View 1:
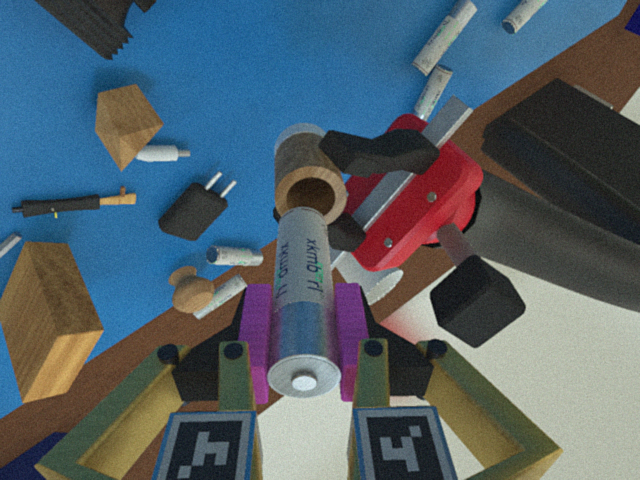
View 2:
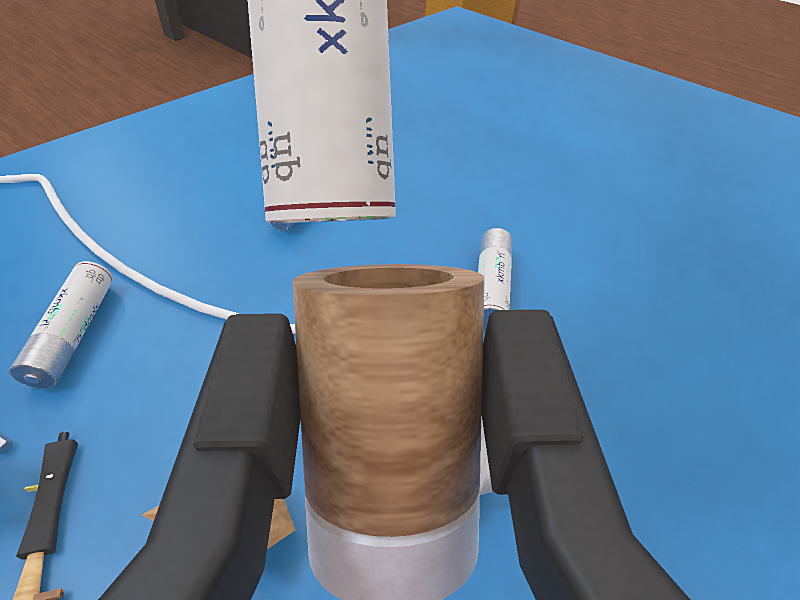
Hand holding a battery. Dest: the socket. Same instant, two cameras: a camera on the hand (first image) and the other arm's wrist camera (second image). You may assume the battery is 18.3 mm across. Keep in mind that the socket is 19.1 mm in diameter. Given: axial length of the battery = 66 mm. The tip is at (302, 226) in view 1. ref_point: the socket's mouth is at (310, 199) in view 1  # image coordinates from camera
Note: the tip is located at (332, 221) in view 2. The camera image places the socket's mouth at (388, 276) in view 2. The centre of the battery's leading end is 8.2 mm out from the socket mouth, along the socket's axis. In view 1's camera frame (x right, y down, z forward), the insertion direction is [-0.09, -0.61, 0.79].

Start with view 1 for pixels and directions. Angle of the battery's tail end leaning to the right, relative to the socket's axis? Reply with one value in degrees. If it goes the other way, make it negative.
-3
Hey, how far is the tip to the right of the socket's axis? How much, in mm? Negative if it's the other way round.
-4.5
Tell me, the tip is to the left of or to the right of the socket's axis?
left
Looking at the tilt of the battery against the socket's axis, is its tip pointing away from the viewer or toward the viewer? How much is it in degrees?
away, 1 deg
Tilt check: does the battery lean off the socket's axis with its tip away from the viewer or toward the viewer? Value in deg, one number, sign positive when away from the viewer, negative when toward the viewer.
1
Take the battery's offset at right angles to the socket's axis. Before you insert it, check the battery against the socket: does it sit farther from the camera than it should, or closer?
Farther
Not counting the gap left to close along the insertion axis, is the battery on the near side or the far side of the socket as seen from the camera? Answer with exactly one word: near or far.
far
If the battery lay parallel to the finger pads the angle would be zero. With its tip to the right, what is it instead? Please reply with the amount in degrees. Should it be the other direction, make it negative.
0
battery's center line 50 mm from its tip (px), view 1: (303, 330)
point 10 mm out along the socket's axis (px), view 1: (313, 213)
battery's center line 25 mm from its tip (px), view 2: (320, 33)
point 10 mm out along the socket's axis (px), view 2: (387, 207)
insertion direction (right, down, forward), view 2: [0.01, 0.98, 0.20]
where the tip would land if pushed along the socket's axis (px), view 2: (334, 278)
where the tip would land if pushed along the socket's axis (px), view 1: (301, 215)
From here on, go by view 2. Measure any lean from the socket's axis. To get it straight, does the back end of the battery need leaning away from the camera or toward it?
Toward the camera
